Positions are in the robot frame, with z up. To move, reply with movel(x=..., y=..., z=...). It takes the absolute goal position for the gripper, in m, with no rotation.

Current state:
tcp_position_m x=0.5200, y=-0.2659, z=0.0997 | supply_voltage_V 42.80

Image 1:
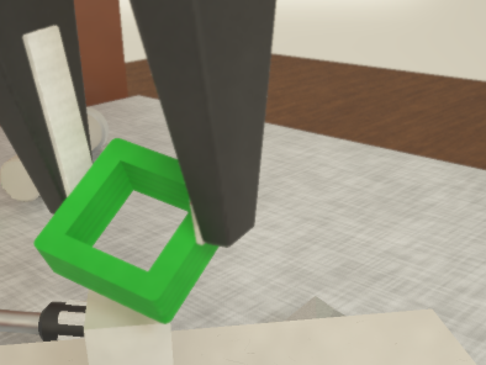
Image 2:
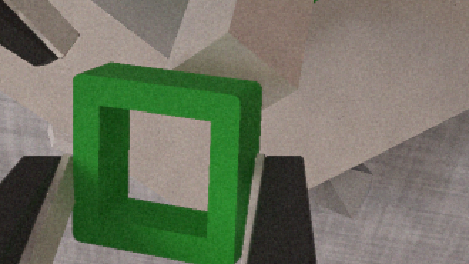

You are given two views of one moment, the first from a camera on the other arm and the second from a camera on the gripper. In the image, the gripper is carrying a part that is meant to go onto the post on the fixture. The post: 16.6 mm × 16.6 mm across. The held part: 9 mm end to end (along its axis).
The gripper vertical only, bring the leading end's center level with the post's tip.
movel(x=0.5200, y=-0.2659, z=0.0847)
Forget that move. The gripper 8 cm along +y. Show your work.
Now at x=0.5200, y=-0.2659, z=0.0997
Move by x=0.0000, y=0.0800, z=0.0000
x: 0.5200 + 0.0000 = 0.5200
y: -0.2659 + 0.0800 = -0.1859
z: 0.0997 + 0.0000 = 0.0997
So: movel(x=0.5200, y=-0.1859, z=0.0997)
